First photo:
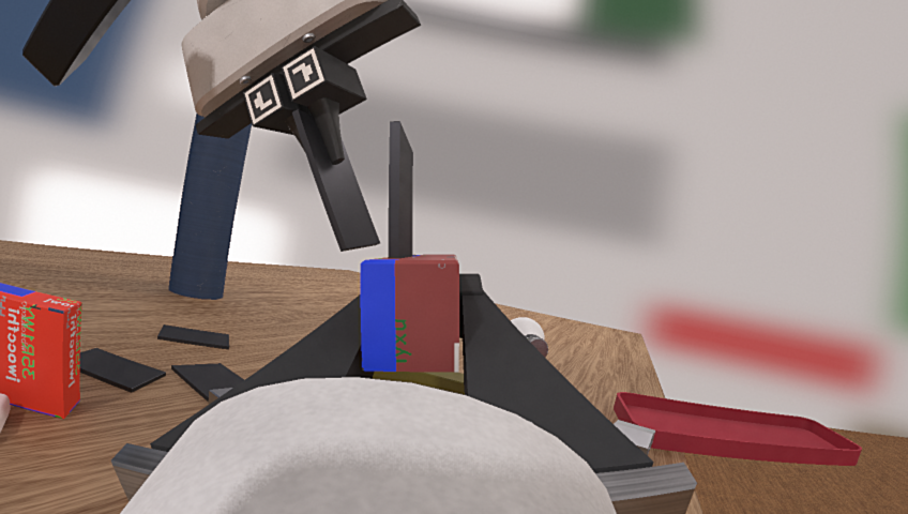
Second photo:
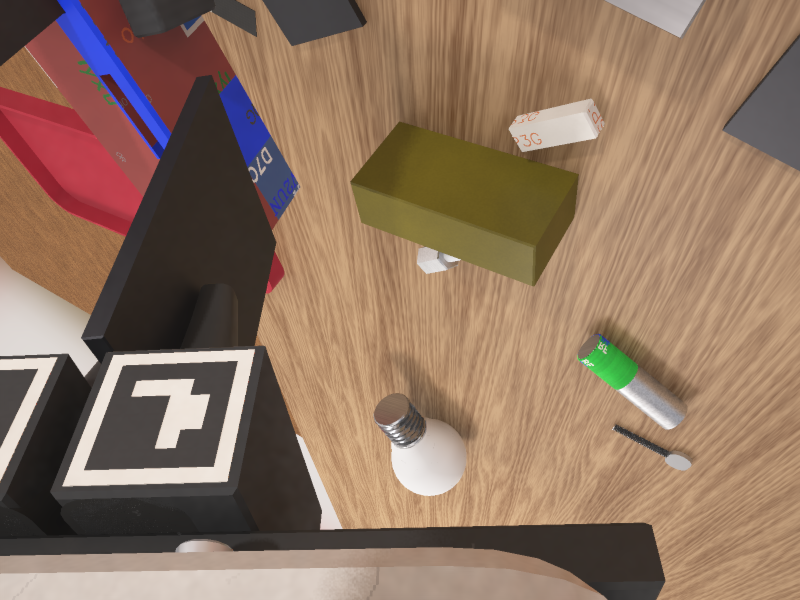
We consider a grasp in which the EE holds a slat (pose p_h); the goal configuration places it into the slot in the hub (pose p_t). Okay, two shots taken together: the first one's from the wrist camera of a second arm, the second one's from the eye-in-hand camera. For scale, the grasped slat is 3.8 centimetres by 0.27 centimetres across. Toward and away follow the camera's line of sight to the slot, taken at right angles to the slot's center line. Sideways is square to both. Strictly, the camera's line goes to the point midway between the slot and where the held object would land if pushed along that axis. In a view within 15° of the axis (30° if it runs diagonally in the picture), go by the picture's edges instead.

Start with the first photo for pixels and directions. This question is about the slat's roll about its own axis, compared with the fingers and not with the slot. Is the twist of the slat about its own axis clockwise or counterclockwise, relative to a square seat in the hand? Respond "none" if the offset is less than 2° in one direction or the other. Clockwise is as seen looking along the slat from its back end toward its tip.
counterclockwise

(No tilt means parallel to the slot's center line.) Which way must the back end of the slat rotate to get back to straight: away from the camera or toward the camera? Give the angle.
Toward the camera, 3°

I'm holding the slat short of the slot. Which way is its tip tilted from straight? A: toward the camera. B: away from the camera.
A

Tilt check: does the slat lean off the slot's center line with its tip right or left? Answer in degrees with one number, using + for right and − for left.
21

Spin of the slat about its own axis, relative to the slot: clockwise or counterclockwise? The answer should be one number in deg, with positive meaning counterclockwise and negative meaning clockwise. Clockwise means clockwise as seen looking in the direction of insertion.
-11

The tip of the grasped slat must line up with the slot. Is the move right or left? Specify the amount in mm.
right, 21.7 mm

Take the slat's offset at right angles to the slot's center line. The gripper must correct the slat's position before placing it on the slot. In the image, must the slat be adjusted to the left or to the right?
To the right

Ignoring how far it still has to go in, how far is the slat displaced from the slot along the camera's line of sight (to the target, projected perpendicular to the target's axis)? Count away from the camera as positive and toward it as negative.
+4.6 mm

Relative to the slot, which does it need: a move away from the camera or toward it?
toward
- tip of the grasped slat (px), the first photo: [362, 247]
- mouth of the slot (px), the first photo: [416, 255]
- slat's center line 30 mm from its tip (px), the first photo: [337, 179]
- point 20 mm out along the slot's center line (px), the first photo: [416, 205]
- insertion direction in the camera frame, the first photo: [0.00, 1.00, 0.02]
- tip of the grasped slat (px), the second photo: [240, 167]
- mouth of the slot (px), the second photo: [163, 156]
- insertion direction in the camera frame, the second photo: [0.36, -0.75, 0.55]
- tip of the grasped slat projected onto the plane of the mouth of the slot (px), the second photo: [248, 156]
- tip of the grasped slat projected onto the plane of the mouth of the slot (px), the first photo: [362, 255]
